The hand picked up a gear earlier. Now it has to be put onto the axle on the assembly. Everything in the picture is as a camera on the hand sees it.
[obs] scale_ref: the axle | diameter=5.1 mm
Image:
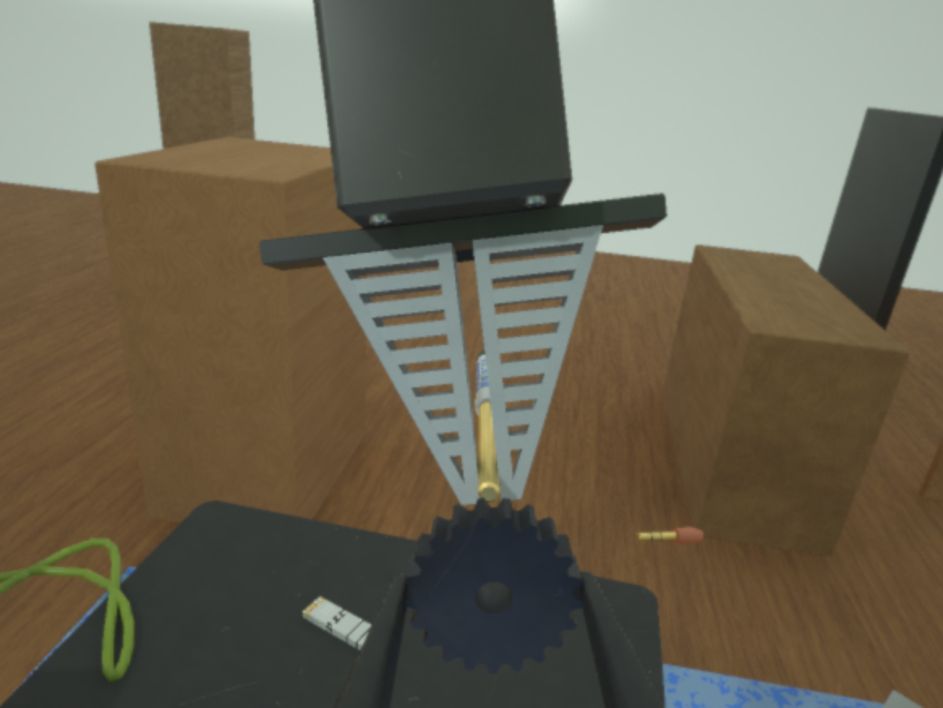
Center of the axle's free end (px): [488, 493]
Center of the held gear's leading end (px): [493, 573]
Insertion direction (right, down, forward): [0.01, -0.26, 0.97]
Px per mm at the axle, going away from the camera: 3.9
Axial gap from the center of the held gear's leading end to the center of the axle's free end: 31.6 mm
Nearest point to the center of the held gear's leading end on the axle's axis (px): [490, 568]
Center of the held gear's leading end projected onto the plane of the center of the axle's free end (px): [491, 498]
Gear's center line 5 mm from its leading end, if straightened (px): [493, 589]
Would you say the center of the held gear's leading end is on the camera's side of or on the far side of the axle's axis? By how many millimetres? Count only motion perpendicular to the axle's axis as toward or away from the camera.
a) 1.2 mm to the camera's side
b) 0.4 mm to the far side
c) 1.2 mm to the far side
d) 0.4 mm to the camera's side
c
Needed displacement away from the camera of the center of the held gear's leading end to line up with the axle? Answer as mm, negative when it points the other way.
-1.2
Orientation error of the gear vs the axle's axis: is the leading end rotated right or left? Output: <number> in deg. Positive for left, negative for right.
0
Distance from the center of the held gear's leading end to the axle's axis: 1.3 mm
